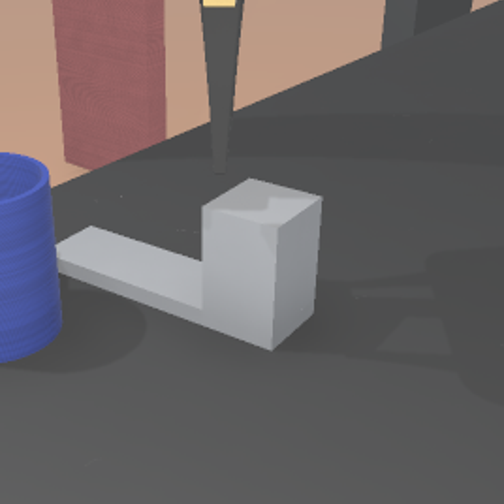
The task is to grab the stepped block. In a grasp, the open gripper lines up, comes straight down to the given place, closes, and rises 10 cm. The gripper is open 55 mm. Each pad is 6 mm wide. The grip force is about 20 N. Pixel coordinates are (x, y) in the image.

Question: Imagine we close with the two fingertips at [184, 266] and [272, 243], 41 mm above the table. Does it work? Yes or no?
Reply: No
